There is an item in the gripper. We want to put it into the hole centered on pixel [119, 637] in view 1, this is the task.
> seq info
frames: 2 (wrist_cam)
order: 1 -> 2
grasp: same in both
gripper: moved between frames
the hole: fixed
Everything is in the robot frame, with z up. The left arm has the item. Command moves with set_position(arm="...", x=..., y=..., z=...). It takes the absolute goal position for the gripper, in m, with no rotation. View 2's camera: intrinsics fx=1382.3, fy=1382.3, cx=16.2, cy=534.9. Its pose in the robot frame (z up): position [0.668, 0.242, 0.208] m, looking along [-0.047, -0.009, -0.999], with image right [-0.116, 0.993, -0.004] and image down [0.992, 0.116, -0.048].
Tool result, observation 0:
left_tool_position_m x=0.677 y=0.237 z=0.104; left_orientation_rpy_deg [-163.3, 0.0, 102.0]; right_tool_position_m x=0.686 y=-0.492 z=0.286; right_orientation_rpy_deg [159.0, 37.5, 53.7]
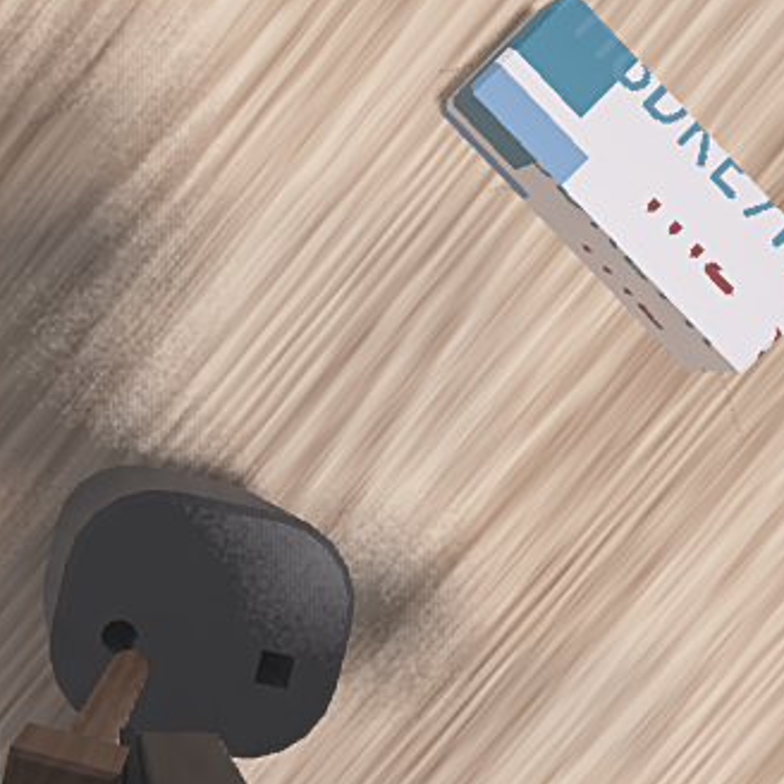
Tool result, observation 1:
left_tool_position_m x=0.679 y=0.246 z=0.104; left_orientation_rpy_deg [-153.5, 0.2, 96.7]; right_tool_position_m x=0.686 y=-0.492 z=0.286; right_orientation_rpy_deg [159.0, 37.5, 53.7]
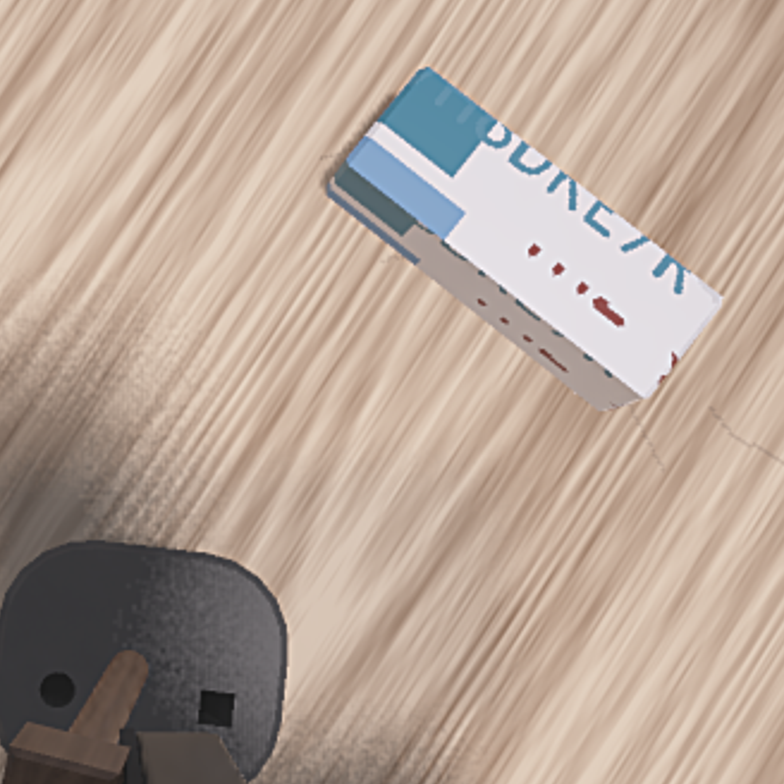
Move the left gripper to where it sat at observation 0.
set_position(arm="left", x=0.677, y=0.237, z=0.104)
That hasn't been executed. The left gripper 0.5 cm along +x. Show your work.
Now at x=0.679 y=0.246 z=0.104
Move by x=0.005 y=0.000 z=0.000
x: 0.679 + 0.005 = 0.684
y: 0.246 + 0.000 = 0.246
z: 0.104 + 0.000 = 0.104
=> set_position(arm="left", x=0.684, y=0.246, z=0.104)
